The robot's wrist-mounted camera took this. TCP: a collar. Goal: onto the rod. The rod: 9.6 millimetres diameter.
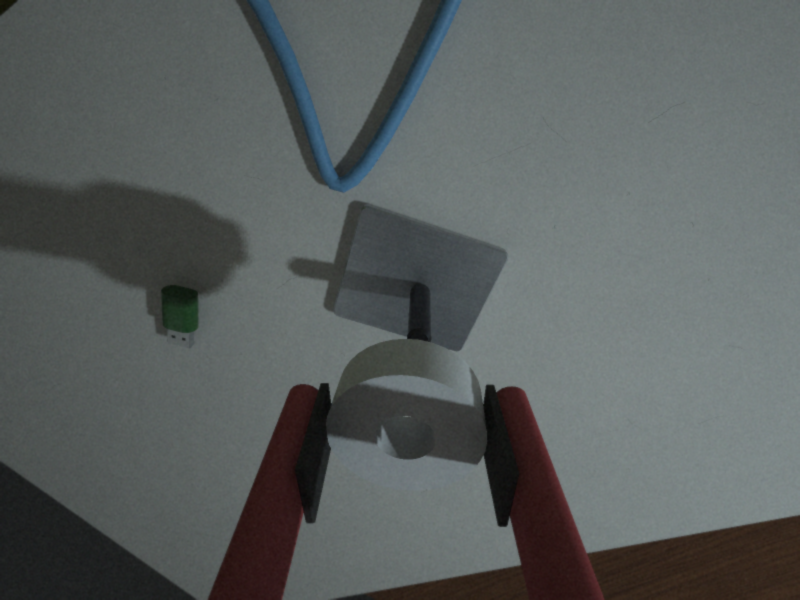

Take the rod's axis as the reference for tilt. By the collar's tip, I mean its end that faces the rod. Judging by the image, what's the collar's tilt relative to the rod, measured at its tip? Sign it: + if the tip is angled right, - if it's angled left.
2°

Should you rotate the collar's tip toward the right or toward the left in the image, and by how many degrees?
Toward the left, 2°

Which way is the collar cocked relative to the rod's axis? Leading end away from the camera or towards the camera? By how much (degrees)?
1° away

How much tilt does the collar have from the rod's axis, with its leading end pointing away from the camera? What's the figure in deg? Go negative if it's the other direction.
+1

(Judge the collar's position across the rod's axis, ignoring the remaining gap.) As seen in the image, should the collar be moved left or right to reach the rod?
Right
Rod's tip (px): (419, 340)
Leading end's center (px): (409, 397)
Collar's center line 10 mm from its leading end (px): (406, 421)
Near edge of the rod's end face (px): (419, 332)
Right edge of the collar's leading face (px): (480, 402)
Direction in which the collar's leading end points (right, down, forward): [0.09, -0.48, 0.88]
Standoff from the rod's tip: 31.7 mm
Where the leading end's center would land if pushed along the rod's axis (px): (412, 339)
